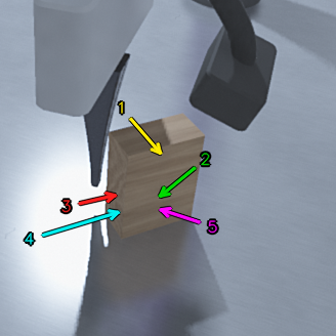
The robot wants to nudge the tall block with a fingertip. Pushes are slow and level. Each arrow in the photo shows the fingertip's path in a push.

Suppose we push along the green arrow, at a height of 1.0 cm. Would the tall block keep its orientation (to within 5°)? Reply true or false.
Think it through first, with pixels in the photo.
The push goes from (194, 168) to (160, 195).
In the photo, it goes mostly left.
The center of mass is at (152, 176). Projected to the push's height, it's at (148, 204).
The push's line passes through the center of mass.
Pushing left, through the center of mass, slides it with almost no turn.
Answer: true
